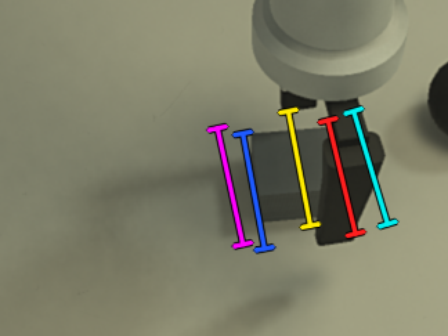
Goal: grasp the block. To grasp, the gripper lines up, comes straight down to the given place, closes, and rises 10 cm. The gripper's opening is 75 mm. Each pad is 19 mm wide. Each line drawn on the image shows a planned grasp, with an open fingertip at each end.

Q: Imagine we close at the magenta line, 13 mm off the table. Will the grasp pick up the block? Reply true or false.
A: false
